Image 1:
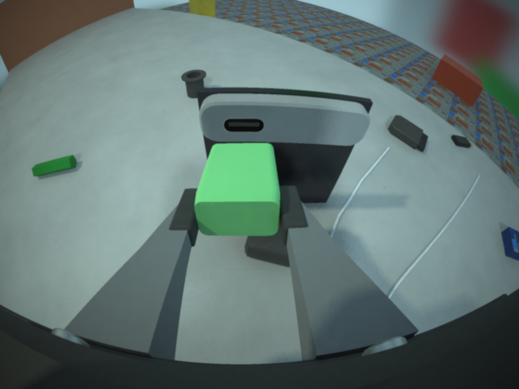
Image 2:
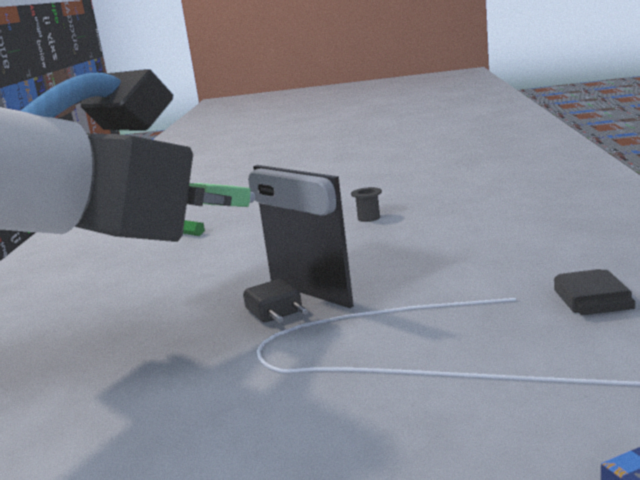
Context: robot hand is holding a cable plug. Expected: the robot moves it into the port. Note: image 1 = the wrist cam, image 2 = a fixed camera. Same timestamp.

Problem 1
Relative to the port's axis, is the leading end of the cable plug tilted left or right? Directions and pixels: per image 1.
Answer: Right
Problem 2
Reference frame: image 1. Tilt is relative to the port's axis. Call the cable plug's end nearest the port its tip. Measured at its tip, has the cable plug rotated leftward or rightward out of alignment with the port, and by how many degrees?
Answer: Rightward, 2°
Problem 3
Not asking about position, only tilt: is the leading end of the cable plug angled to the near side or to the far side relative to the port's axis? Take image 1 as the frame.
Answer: Far side
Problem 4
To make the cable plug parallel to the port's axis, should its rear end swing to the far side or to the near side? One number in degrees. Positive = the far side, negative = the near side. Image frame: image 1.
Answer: 19
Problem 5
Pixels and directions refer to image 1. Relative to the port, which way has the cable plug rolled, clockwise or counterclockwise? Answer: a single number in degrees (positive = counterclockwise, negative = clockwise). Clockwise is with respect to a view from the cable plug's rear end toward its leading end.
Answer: 2
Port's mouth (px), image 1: (243, 125)
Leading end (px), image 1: (243, 151)
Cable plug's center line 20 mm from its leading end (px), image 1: (240, 176)
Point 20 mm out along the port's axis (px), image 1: (242, 155)
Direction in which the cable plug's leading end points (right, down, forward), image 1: [-0.02, -0.60, 0.80]
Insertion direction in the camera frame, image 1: [-0.03, -0.83, 0.56]
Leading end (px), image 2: (247, 196)
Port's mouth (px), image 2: (266, 190)
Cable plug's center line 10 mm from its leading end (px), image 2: (235, 196)
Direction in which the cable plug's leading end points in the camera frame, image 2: [0.74, 0.02, 0.68]
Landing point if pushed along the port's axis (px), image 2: (266, 190)
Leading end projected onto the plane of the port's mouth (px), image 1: (244, 125)
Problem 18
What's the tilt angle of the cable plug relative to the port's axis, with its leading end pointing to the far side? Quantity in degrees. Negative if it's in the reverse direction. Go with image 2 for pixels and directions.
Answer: 5
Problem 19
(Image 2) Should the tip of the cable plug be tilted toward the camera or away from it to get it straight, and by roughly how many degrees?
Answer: Toward the camera, 5°
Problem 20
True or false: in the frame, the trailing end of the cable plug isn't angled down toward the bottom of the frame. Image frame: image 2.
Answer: True
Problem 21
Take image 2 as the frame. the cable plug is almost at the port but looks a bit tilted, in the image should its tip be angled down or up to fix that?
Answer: its tip should be angled up.
